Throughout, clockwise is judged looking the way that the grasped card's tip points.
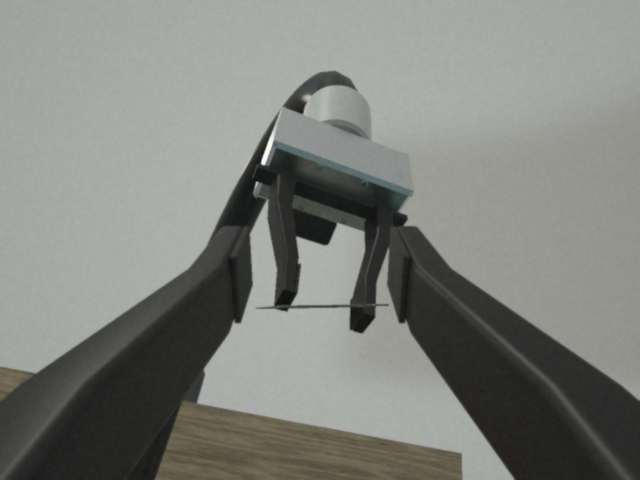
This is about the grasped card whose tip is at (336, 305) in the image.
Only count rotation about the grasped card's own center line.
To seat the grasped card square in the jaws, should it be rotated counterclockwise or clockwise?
Counterclockwise
